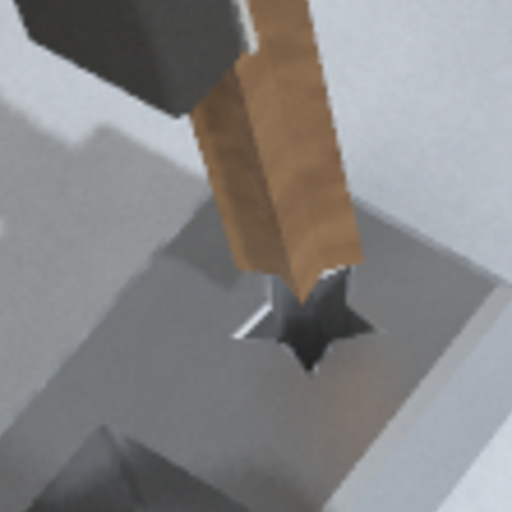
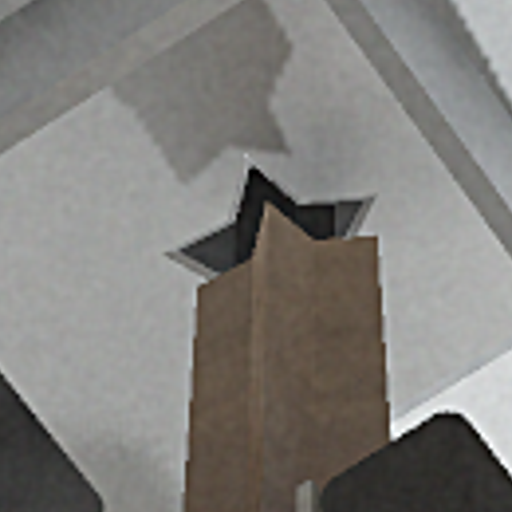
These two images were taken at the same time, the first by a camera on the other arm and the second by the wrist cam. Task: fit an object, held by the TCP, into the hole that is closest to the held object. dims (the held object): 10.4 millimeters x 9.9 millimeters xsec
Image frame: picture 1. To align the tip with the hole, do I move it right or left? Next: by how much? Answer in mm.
0.7 mm left
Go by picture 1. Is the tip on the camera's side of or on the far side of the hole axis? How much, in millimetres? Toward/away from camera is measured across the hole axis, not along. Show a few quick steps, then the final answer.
Picture 1: tip at (301, 249), hole at (308, 312)
Picture 2: tip at (296, 286), hole at (279, 256)
Let g be the gap along the axis, d the offset away from picture 1's camera, and s the offset to the right in picture 1
s ≈ 0.7 mm
In picture 1 it looks 5.2 mm out along the axis: 0.51 g + 0.86 d = 5.2
In picture 2 it looks 1.6 mm out along the axis: 0.43 g - 0.9 d + 0.1 s = 1.6
Solving: g = 7.2 mm, d = 1.8 mm
Answer: 1.8 mm to the far side
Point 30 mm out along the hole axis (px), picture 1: (254, 112)
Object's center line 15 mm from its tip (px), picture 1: (275, 149)
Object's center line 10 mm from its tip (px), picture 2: (296, 370)
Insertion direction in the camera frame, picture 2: [-0.05, -0.31, 0.95]
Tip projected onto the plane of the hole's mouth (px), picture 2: (295, 230)
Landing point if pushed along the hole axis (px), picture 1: (312, 293)
